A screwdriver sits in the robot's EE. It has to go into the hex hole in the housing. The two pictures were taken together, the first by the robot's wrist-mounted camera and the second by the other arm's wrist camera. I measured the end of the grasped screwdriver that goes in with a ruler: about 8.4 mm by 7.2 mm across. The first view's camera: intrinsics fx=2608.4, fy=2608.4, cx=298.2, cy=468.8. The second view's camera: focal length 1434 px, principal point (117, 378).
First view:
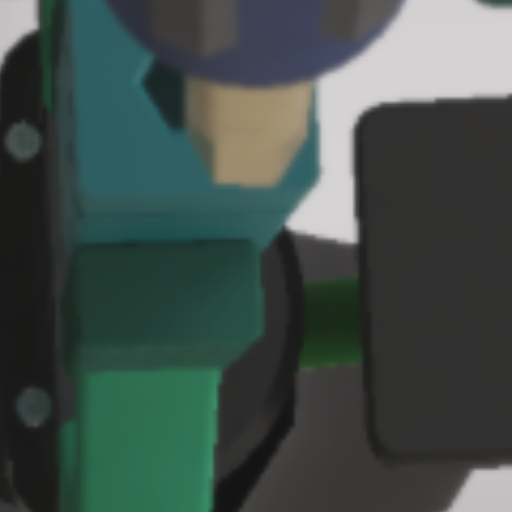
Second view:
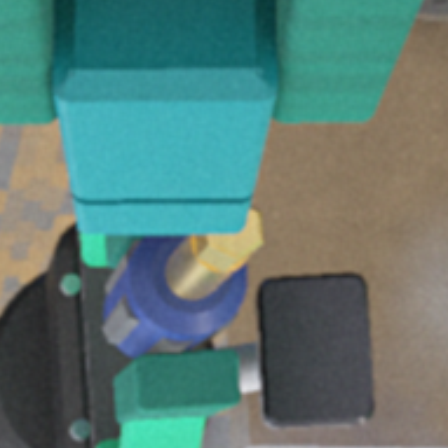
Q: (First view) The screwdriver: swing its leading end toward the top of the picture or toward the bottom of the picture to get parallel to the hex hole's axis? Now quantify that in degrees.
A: Up, 7°
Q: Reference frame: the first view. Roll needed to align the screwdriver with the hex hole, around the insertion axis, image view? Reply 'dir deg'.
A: ccw 4
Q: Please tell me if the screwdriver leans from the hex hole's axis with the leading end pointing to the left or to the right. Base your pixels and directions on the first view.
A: Right
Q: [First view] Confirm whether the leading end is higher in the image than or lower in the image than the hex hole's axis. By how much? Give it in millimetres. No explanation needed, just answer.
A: Lower, 9.7 mm
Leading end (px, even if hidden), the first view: (246, 136)
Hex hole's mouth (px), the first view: (196, 80)
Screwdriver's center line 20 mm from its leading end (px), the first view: (250, 40)
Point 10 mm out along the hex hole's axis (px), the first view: (207, 55)
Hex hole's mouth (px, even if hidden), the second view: (161, 147)
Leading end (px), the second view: (235, 227)
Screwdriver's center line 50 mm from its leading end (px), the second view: (178, 287)
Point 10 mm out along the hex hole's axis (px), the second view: (160, 176)
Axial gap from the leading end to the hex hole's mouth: 29.4 mm
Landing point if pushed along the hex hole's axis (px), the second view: (251, 152)
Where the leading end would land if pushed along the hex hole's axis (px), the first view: (209, 200)
